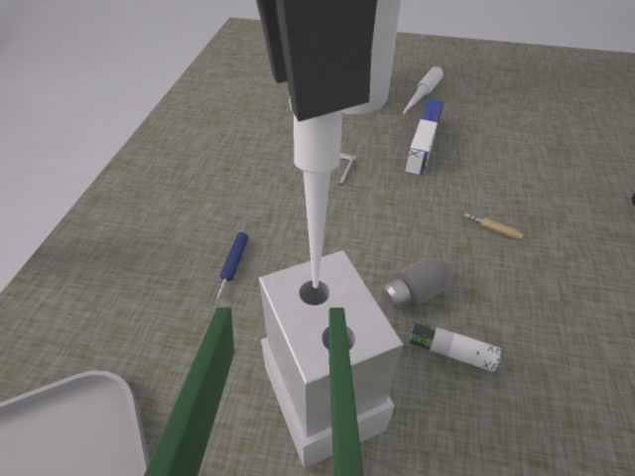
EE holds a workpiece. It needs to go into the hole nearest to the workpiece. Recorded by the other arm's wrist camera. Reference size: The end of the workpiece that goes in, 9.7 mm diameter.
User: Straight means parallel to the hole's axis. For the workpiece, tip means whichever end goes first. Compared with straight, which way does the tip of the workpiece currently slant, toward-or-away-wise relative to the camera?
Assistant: Toward the camera

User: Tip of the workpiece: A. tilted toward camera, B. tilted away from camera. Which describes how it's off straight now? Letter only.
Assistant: A

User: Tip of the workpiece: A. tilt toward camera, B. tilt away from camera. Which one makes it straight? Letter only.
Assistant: B

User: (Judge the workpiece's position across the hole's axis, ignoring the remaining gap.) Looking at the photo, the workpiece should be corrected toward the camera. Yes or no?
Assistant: No
